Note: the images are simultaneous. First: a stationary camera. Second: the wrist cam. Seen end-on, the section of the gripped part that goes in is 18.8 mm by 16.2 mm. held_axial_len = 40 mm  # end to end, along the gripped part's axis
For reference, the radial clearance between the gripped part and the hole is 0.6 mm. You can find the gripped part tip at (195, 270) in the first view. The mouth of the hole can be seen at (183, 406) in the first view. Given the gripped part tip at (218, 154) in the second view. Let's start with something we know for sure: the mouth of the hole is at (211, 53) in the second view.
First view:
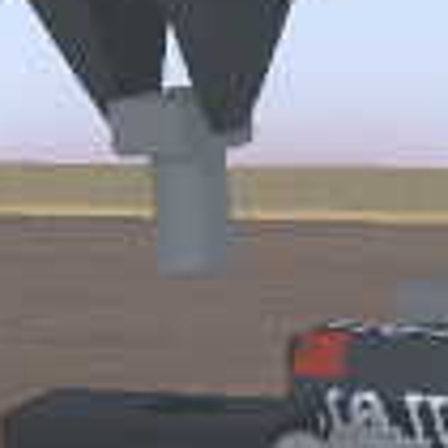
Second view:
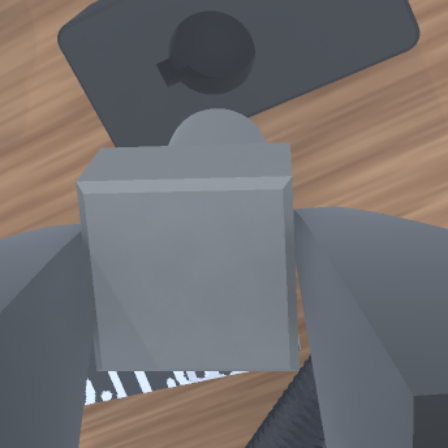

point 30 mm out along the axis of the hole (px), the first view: (180, 273)
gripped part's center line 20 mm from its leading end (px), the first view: (187, 183)
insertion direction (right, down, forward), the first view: [0.02, 0.99, 0.11]
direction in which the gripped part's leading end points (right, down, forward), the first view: [0.09, 0.98, 0.16]
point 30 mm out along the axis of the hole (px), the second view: (192, 106)
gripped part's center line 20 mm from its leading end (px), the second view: (207, 205)
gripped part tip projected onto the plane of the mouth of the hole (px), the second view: (232, 94)
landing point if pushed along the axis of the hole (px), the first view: (198, 398)

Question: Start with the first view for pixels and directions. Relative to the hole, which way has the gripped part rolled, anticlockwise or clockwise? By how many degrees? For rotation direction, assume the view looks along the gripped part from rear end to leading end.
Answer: 22.2 deg clockwise

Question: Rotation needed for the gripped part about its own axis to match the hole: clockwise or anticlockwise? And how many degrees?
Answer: 22.2 deg anticlockwise

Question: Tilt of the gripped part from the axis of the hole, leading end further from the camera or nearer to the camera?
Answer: further

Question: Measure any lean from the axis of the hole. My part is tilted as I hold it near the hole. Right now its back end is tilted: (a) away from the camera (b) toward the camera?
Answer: b

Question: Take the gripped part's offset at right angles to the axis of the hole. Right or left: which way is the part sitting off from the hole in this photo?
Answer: right

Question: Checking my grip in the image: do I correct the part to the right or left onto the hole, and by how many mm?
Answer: Left, 3.4 mm

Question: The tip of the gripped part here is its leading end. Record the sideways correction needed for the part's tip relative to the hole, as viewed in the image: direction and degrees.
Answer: Left, 4.0°

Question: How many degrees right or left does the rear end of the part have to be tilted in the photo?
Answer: 4.0° right.

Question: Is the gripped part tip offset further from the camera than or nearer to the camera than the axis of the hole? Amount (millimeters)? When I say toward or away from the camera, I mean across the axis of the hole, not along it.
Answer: 8.8 mm further
